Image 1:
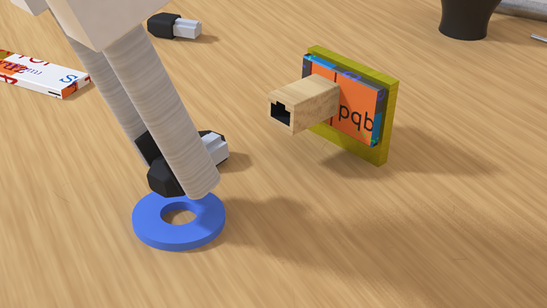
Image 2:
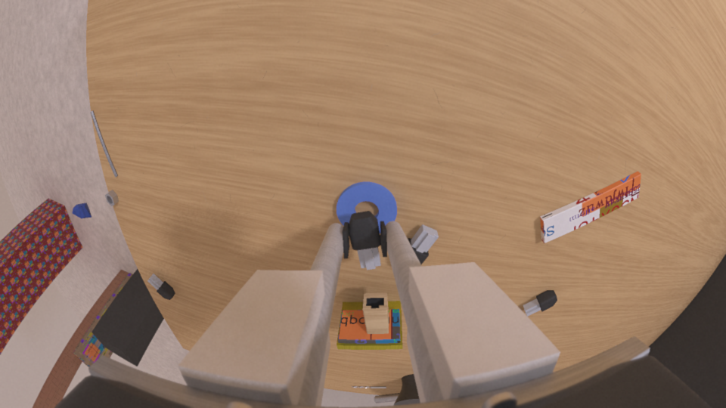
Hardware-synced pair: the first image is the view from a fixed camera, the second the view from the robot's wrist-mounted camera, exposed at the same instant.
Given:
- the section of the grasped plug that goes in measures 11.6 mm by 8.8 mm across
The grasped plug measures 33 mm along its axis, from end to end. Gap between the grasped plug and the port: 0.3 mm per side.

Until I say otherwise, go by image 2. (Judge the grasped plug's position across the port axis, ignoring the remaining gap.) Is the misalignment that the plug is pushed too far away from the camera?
Yes

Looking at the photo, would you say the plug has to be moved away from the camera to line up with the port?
No

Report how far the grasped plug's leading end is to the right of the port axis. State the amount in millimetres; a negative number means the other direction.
0.2

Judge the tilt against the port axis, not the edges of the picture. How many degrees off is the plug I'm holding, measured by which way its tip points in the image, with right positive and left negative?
4°

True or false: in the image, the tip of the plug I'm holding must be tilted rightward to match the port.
False

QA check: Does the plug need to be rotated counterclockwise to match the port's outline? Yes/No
No

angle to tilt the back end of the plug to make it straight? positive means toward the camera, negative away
+7°

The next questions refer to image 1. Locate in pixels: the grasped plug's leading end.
[218, 144]

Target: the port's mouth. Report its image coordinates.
[280, 114]

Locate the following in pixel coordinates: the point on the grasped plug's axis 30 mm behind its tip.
[163, 181]

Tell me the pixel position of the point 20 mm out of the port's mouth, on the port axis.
[246, 129]

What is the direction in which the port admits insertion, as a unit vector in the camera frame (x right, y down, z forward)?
[0.72, -0.36, 0.59]

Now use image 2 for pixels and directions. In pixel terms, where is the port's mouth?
[375, 301]

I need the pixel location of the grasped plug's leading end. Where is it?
[371, 264]

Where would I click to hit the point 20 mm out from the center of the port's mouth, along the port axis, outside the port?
[372, 282]

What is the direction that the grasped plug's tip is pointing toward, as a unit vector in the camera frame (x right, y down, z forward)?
[0.18, 0.90, 0.41]

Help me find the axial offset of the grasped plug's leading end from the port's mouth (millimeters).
35.2 mm

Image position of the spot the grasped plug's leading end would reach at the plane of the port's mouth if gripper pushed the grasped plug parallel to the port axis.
[375, 300]

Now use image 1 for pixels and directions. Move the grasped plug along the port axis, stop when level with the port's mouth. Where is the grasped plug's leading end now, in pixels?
[280, 116]
